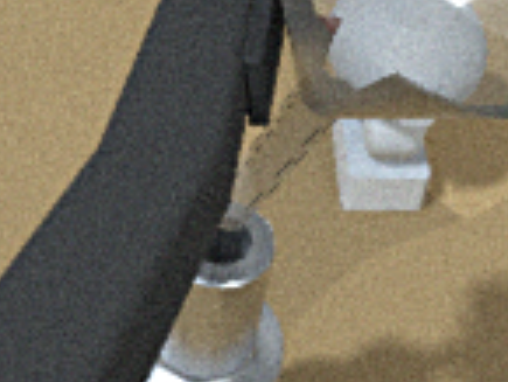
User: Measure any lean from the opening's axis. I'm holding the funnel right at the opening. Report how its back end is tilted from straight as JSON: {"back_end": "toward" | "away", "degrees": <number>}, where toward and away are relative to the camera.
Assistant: {"back_end": "toward", "degrees": 3}
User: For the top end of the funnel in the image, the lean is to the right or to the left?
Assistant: right
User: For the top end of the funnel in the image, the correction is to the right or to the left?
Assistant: left
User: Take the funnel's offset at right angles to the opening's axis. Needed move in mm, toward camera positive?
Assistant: -1 mm
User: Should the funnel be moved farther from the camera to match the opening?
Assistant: Yes
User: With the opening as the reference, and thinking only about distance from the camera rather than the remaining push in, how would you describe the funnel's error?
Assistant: Closer to the camera than the target
